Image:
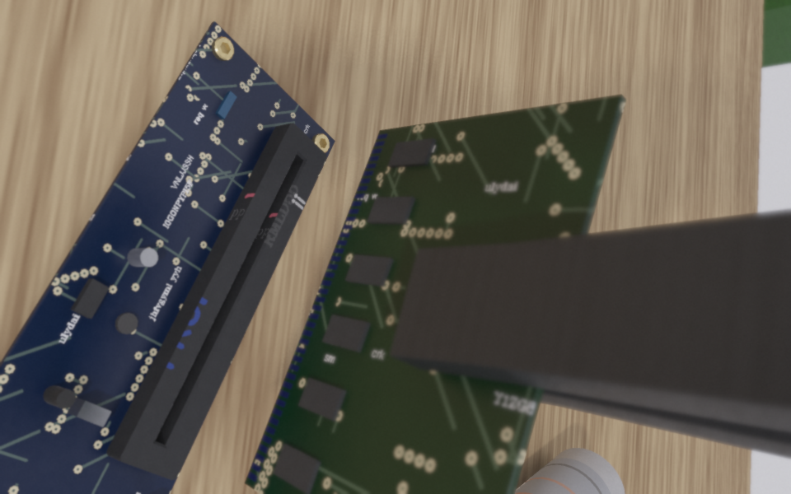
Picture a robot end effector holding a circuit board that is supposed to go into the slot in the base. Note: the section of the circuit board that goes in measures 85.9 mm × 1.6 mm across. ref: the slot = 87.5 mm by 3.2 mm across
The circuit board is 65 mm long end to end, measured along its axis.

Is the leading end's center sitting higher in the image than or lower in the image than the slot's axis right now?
lower
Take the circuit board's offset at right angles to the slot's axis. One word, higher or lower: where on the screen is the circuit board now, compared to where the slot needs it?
lower
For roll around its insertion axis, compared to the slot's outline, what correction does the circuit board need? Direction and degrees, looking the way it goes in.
Clockwise 7.7°
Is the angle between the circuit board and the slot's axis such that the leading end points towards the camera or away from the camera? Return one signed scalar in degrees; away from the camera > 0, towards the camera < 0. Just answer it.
8.2
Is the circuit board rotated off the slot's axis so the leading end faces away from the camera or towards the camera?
away
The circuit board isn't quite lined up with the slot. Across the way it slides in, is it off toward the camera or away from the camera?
toward
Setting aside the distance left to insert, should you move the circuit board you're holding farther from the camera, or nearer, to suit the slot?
Farther
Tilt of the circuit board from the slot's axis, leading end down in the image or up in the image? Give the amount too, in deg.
3.6° up
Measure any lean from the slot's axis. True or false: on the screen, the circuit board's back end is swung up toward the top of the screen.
False
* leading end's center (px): (318, 295)
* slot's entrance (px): (238, 286)
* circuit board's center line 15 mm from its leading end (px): (358, 302)
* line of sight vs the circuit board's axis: 34.6°
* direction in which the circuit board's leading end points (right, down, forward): [-0.65, -0.04, 0.76]
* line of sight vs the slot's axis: 35.6°
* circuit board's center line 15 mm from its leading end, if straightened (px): (366, 298)
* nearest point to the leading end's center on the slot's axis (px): (332, 291)
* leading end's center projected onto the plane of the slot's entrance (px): (225, 289)
